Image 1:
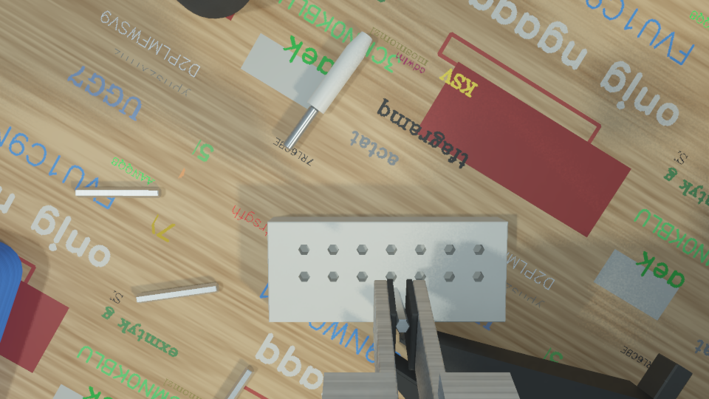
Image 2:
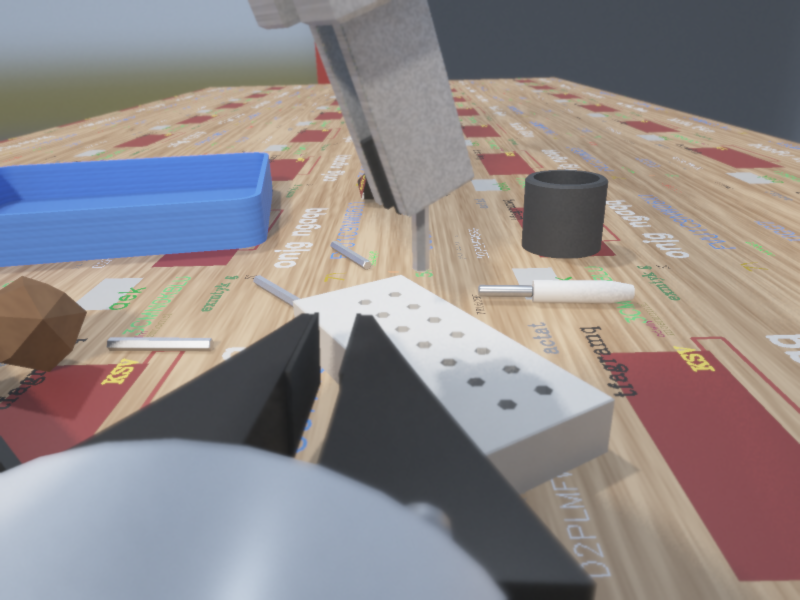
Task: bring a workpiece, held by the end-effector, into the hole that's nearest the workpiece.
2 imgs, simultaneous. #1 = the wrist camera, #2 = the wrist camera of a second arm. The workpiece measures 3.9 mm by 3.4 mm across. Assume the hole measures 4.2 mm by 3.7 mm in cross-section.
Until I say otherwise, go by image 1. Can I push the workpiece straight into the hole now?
Yes. It's lined up and straight, so slide it straight in.
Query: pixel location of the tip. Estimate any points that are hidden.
[393, 292]
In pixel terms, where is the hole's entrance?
[391, 276]
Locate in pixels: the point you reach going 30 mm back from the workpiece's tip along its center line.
[402, 325]
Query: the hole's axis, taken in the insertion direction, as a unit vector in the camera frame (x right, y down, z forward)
[0.00, -0.09, 1.00]
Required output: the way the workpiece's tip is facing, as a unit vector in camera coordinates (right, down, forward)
[0.00, -0.09, 1.00]
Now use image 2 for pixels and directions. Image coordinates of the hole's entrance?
[424, 344]
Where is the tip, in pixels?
[421, 269]
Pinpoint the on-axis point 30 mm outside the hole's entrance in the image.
[422, 224]
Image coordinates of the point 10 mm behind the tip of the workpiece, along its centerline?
[420, 227]
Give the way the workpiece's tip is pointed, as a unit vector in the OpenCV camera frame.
[0.03, 0.91, 0.41]
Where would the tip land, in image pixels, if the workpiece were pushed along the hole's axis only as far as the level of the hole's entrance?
[422, 344]
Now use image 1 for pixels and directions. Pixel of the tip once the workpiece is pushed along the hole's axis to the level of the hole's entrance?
[389, 277]
